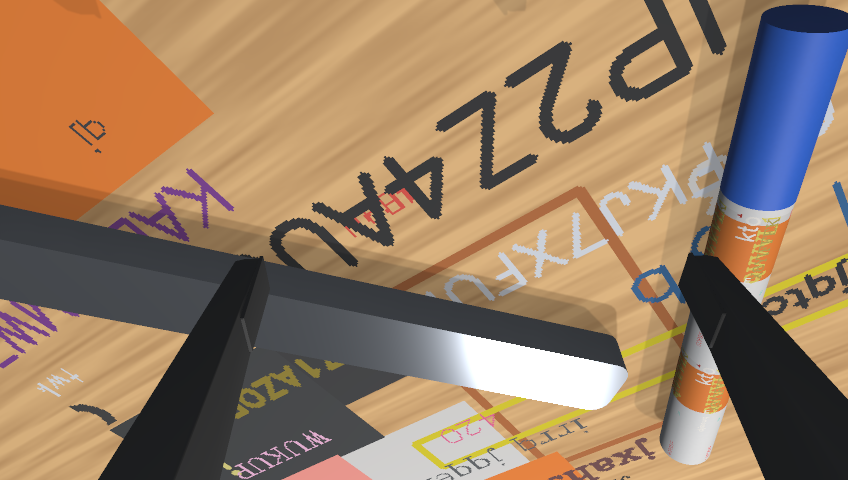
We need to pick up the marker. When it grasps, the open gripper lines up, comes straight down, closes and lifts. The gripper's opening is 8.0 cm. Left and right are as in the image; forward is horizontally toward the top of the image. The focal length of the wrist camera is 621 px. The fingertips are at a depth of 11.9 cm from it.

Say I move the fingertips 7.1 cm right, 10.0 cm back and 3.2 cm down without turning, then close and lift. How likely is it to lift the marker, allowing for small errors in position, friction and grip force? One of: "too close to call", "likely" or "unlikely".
likely
